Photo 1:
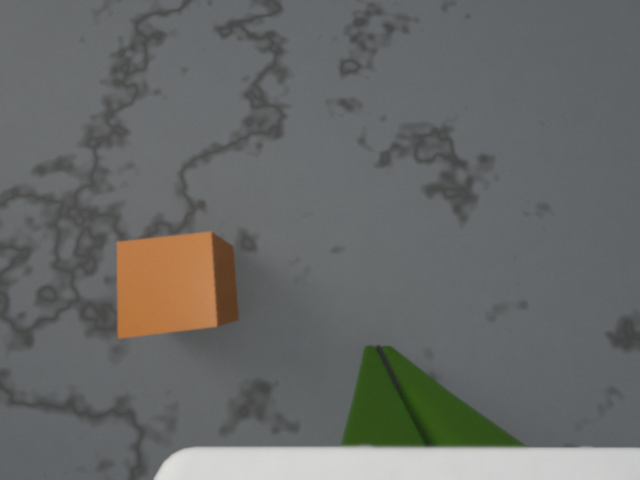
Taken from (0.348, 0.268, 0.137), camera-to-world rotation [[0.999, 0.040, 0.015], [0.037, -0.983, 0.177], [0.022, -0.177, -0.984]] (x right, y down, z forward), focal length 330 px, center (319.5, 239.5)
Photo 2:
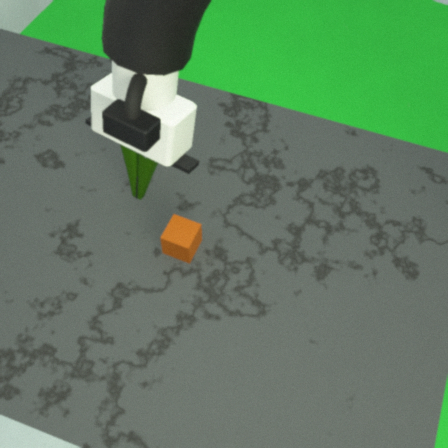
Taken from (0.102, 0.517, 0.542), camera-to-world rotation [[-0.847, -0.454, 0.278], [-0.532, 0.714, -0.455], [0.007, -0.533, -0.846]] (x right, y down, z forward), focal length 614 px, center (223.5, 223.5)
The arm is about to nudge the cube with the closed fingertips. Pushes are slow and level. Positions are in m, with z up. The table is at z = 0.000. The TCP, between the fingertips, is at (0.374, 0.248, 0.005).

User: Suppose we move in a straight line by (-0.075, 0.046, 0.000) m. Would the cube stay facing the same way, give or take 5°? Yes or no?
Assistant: No
